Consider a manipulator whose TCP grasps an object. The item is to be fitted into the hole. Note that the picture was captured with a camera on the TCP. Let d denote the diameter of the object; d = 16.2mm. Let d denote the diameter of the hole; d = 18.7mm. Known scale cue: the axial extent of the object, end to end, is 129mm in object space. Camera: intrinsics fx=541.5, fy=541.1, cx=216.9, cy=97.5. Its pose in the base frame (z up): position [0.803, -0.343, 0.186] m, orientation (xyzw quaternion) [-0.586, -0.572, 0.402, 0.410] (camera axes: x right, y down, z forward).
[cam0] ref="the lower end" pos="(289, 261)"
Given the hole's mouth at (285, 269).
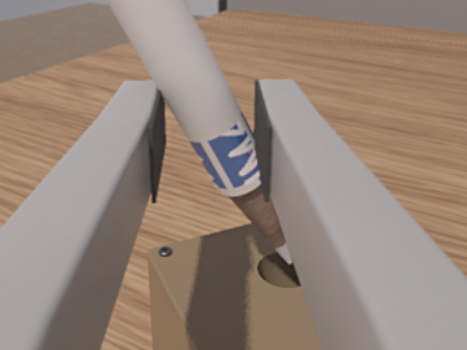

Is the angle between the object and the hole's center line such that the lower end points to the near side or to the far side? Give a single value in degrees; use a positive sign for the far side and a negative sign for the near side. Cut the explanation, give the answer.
13
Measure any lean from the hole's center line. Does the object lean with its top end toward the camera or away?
toward
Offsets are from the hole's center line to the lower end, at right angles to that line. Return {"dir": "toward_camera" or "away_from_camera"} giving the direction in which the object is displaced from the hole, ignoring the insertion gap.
{"dir": "toward_camera"}
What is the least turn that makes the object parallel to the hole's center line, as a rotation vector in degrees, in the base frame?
[-25, -8, 0]
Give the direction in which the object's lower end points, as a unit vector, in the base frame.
[-0.14, 0.42, -0.90]
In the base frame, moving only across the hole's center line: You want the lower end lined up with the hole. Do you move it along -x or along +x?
-x
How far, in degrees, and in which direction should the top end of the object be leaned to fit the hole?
23° to the right
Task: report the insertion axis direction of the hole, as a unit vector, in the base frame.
[0.00, 0.00, -1.00]
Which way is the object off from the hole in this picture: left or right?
right
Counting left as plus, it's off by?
-1.3 mm
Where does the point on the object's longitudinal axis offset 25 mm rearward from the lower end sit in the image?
(258, 205)
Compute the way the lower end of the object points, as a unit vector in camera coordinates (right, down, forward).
[0.42, 0.79, 0.44]
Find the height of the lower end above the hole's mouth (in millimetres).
9.5
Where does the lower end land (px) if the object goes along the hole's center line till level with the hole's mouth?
(288, 286)
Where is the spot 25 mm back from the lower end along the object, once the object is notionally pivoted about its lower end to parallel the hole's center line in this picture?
(293, 190)
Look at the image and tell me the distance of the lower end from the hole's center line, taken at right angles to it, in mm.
8.7
